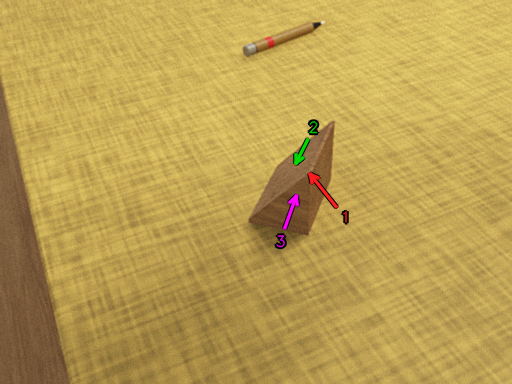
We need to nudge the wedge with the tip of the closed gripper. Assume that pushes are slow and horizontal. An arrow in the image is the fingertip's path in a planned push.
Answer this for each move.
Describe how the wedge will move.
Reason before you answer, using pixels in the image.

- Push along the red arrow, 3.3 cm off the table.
Center of mass: (300, 182)
Path: (336, 206) to (310, 174)
The line of the push goes through the center of mass.
The fingertip meets that side 48° from head-on, so it slides along it, and the force ends up left of the center of mass.
That turns it clockwise.
Answer: It slides, and turns clockwise by about 25° (seen from above).
